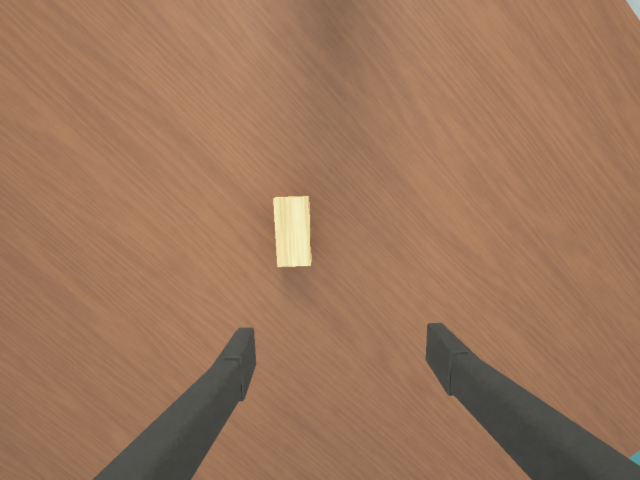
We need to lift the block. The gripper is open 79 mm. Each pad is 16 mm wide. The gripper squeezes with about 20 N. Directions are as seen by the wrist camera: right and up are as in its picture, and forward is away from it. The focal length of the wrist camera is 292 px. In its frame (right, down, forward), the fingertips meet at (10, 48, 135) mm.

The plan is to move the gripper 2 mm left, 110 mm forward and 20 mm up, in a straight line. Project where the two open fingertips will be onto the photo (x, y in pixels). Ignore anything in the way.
(282, 274) and (376, 272)

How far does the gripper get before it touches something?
All the way
